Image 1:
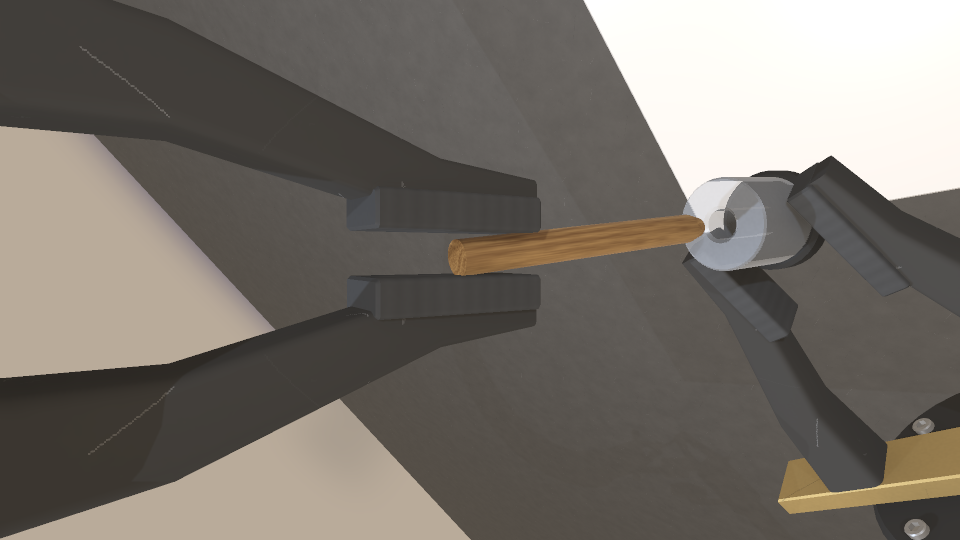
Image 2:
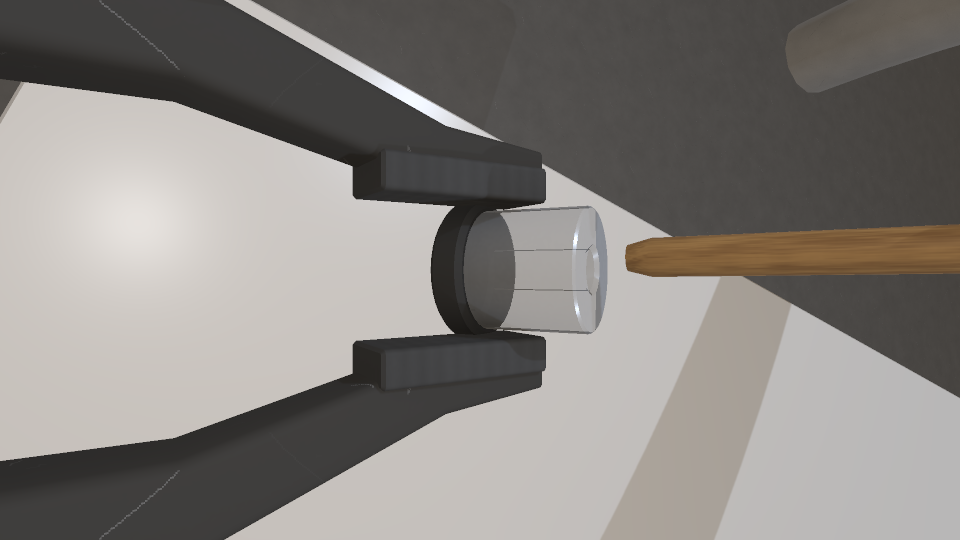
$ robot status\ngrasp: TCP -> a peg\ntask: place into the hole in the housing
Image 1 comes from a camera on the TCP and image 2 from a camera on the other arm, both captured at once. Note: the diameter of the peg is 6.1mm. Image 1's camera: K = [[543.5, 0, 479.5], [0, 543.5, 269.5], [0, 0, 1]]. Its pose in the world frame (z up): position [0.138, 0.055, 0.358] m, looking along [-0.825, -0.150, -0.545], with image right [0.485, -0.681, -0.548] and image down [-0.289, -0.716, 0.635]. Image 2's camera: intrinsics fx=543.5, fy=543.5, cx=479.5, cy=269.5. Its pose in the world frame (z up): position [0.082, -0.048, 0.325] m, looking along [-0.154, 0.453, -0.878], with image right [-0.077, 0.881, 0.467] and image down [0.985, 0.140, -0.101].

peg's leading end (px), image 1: (696, 227)
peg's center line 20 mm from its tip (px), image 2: (771, 254)
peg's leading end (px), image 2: (628, 258)
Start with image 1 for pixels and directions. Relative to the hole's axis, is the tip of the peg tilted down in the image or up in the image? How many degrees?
2 degrees up
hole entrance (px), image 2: (593, 269)
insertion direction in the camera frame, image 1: [0.84, -0.10, 0.53]
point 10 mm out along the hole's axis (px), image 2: (657, 269)
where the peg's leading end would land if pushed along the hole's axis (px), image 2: (594, 258)
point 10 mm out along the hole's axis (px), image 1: (691, 227)
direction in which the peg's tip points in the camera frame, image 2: [-0.88, 0.02, 0.47]
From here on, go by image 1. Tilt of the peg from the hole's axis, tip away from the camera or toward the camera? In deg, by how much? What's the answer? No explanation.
0 degrees
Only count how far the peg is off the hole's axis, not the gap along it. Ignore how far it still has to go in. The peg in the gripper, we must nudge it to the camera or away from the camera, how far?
To the camera, 2.0 mm.
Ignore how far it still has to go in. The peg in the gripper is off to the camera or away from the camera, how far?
Away from the camera, 2.0 mm.
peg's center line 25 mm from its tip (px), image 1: (615, 237)
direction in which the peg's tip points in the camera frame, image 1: [0.84, -0.12, 0.52]
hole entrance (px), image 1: (720, 224)
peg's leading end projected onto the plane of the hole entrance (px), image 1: (711, 226)
